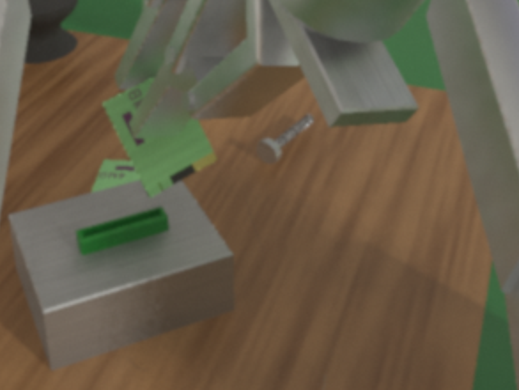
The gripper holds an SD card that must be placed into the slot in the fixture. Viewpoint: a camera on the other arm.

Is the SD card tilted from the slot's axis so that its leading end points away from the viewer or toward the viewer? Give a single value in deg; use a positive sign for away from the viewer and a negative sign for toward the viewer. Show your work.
If it were straight, the SD card would be seen about 54° from end-on
It's seen about 78° from end-on
Its top leans 78 - 54 = 24° away from the viewer, so its leading end points toward the viewer
Answer: -24
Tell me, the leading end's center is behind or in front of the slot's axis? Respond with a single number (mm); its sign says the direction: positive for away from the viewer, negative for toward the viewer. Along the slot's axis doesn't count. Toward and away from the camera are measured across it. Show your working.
Leading end at (183, 178), slot at (122, 222)
Gap along the axis ≈ 9.4 mm
Pushed straight in, it lands at (184, 203)
Its miss has a component of 14.8 px away from the viewer
Scale that way ≈ 2.05 px/mm
Offset = 14.8 / 2.05 = 7.2 mm
Answer: 7.2
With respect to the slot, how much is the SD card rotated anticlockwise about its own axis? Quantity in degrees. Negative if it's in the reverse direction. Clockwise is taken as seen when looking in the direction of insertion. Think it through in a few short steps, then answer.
Across its leading end, its midline runs from (149, 197) to (216, 159)
Matched to the slot, that would run from (149, 197) to (216, 159)
So it's rolled about 0°
Answer: 0
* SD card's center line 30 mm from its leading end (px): (140, 90)
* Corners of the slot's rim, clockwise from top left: (81, 231), (159, 209), (162, 214), (83, 237)
